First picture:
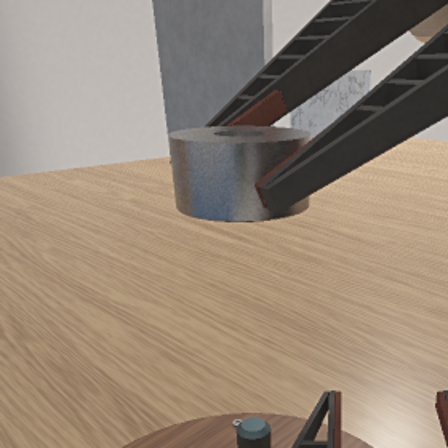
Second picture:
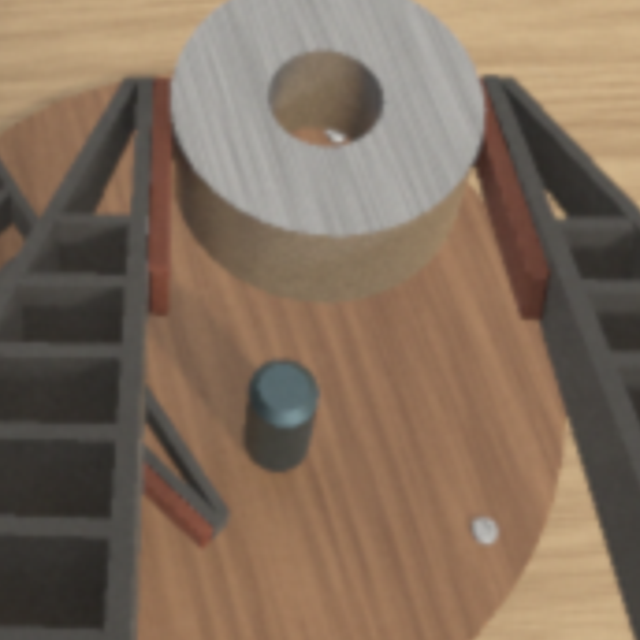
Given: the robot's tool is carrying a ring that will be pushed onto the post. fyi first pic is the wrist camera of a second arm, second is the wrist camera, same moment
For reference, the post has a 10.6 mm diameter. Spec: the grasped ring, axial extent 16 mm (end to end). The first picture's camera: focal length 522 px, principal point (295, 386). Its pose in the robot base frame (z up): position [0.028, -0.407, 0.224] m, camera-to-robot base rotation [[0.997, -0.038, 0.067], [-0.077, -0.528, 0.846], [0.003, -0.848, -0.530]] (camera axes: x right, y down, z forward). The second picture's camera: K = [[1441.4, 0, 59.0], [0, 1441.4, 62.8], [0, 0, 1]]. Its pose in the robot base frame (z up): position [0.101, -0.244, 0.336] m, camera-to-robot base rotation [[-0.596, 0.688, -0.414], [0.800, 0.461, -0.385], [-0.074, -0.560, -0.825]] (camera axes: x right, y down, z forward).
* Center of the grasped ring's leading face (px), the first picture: (243, 205)
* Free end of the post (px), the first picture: (253, 424)
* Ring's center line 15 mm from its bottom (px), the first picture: (240, 136)
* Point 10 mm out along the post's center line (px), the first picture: (251, 396)
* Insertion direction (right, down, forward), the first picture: [0.00, 0.85, 0.53]
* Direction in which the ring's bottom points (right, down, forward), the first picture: [0.00, 0.85, 0.53]
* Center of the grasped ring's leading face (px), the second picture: (314, 173)
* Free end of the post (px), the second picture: (284, 387)
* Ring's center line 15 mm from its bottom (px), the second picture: (325, 100)
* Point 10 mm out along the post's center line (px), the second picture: (287, 361)
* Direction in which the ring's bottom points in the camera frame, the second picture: [0.07, 0.56, 0.82]
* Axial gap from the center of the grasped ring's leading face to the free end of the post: 65 mm
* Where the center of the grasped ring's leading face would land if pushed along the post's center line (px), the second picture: (283, 389)
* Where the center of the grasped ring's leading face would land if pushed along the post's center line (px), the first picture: (254, 423)
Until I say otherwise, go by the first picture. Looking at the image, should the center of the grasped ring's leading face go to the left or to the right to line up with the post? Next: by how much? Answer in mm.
0 mm
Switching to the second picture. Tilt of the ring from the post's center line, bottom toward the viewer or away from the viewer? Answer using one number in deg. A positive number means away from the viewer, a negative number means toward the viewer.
0
